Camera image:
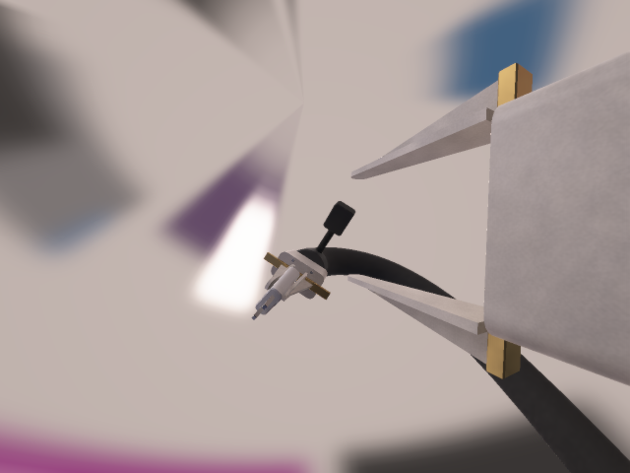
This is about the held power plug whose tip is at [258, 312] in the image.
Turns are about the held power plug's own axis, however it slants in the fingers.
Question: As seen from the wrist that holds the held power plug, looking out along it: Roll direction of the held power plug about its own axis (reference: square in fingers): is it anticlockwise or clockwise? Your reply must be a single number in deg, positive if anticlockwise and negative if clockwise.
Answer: 12
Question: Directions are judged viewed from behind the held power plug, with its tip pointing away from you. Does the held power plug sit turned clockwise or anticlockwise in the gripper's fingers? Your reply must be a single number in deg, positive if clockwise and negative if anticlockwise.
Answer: -12
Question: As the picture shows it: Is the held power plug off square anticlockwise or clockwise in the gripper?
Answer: clockwise
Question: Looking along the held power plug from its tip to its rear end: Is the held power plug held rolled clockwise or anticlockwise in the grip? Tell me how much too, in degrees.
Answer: clockwise, 12°
